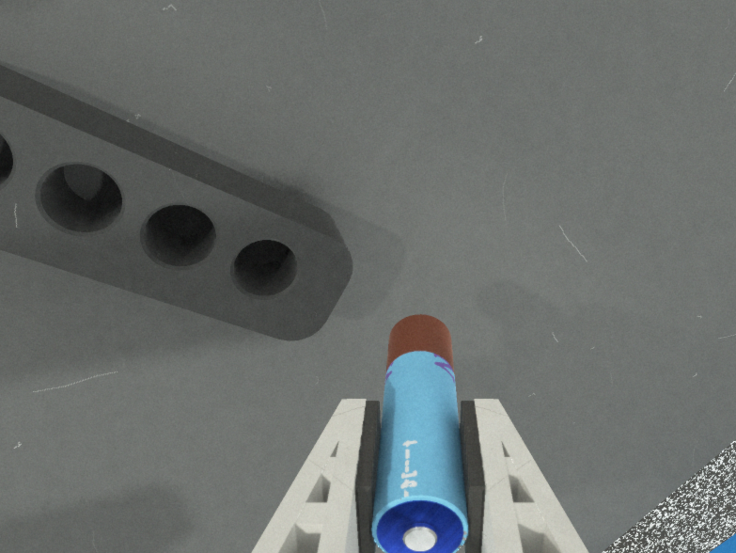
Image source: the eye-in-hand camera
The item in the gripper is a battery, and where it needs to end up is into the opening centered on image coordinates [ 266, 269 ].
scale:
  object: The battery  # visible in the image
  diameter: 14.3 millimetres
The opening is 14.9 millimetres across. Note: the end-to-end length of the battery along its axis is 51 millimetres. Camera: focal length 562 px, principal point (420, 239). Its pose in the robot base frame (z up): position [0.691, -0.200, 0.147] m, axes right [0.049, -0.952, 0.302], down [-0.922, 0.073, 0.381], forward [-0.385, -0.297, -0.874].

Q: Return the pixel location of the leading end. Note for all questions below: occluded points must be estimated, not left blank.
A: (420, 340)
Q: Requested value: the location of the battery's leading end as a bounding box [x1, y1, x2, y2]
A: [389, 313, 451, 365]
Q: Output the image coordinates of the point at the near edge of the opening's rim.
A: (254, 243)
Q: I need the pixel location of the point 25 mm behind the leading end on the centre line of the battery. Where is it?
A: (420, 415)
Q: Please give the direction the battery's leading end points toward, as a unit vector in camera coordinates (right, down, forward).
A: [0.00, -0.40, 0.91]
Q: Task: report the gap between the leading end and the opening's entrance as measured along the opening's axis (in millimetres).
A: 21.8 mm
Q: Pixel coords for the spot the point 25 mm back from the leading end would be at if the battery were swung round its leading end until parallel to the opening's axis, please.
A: (459, 411)
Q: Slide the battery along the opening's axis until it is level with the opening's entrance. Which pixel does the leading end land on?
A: (395, 295)
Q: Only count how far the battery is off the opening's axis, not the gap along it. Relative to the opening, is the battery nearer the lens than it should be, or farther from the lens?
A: Farther
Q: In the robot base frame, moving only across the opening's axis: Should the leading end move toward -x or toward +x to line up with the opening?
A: +x
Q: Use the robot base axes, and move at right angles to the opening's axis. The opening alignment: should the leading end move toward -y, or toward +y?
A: +y
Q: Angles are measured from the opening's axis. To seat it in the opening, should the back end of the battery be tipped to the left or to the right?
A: right
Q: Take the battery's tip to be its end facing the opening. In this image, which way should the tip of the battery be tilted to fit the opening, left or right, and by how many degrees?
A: Left, 17 degrees
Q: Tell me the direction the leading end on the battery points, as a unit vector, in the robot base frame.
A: [0.02, -0.30, -0.95]
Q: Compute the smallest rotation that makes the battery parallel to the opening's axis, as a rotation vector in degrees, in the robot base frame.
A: [18, 1, 0]
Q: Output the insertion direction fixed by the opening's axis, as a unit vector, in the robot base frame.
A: [0.00, 0.00, -1.00]
